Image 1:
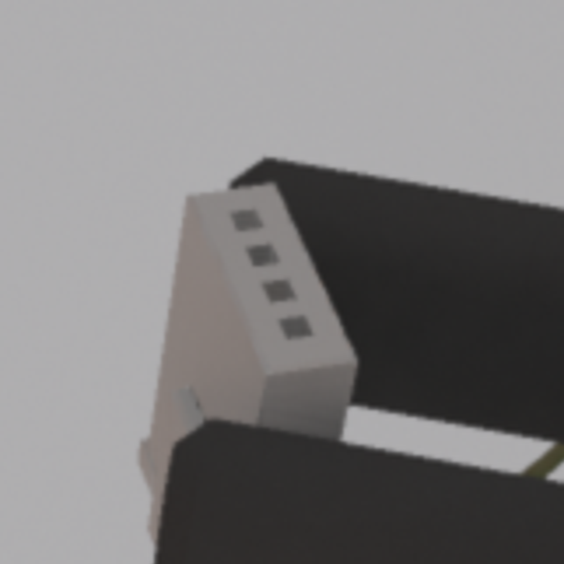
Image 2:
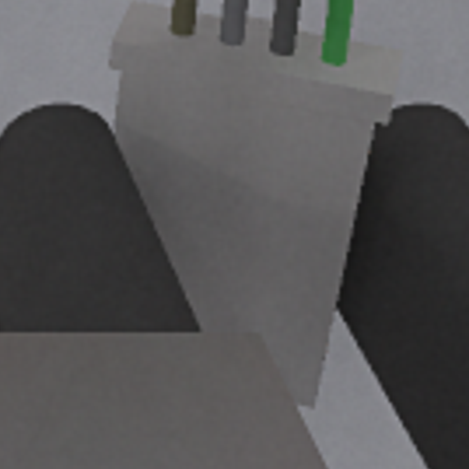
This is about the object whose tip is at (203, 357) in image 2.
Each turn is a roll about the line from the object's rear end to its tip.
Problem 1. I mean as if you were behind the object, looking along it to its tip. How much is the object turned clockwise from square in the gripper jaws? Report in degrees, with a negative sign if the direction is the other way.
+26

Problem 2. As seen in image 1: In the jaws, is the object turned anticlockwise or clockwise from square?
Anticlockwise
